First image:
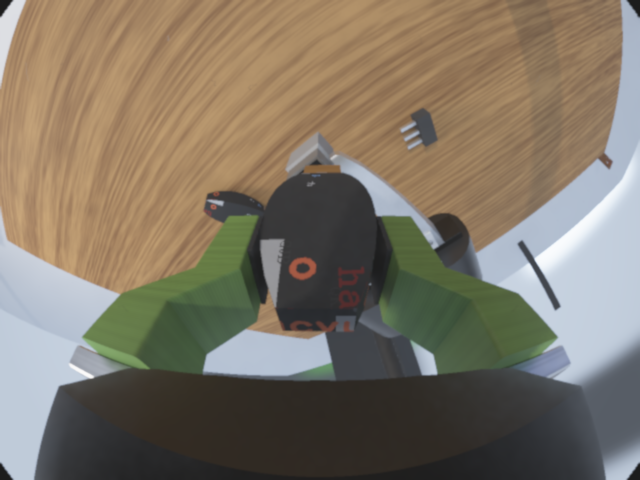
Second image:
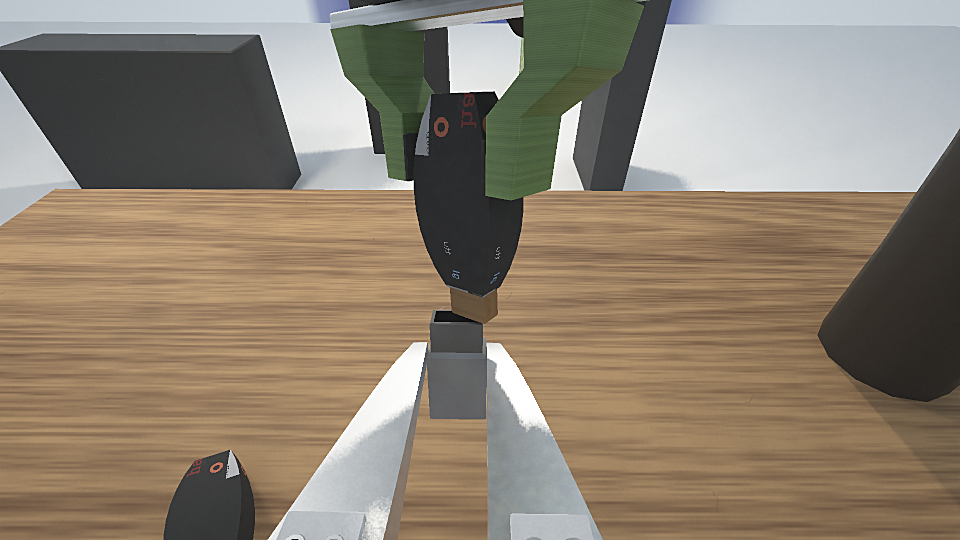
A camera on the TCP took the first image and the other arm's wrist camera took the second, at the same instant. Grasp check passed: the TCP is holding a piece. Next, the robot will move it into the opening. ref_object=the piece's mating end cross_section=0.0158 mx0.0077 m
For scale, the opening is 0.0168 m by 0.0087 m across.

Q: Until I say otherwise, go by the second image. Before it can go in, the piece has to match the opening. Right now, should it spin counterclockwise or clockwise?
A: counterclockwise
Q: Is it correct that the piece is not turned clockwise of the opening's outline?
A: No
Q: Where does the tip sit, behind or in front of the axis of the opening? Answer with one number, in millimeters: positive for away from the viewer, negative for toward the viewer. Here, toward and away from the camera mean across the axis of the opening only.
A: -2.2
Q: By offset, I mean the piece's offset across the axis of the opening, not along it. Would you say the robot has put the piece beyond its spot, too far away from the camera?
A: No
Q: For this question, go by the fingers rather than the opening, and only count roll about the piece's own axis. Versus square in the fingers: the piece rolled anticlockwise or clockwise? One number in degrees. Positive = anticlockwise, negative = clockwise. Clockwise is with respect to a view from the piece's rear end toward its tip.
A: 2.3
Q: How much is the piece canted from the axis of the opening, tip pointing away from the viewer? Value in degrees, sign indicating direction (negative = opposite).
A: 0.7
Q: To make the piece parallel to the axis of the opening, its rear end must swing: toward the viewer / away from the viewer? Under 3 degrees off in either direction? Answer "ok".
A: ok
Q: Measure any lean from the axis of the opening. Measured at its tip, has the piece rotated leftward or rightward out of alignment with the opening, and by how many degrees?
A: Rightward, 2.7°
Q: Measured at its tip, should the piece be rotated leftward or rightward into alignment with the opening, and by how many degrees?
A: Leftward, 2.7°
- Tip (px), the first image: (322,172)
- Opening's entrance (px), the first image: (309,176)
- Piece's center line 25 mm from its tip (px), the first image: (321,199)
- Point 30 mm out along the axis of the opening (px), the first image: (306,207)
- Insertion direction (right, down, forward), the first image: [0.00, -0.61, 0.79]
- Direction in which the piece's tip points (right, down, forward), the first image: [0.03, -0.64, 0.77]
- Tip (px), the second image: (474,314)
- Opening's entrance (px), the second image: (457,316)
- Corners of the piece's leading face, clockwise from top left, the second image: (452,312), (465,305), (496,315), (484,324)
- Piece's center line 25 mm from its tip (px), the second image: (471,251)
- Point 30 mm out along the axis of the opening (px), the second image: (455,240)
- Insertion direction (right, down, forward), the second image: [0.00, 0.92, 0.40]
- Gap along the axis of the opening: 2.0 mm
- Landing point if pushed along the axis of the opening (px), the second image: (474,319)
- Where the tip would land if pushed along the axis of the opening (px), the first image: (322,170)
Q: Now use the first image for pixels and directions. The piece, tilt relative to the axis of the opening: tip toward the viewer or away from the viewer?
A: Toward
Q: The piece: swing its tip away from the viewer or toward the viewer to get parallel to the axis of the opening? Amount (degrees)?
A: 2.4 degrees away
